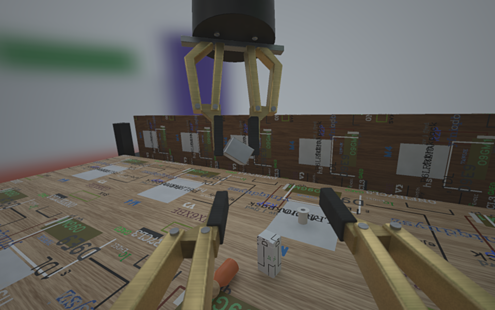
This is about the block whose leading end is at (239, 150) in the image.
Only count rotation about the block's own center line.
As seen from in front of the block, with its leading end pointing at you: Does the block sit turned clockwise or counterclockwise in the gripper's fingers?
Clockwise
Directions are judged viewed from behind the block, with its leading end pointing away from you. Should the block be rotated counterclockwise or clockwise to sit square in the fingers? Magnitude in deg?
Clockwise, 31.9 degrees
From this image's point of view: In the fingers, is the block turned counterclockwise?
No
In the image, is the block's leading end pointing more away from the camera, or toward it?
Toward
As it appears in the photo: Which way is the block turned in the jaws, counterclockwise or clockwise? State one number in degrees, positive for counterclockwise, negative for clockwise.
-31.9
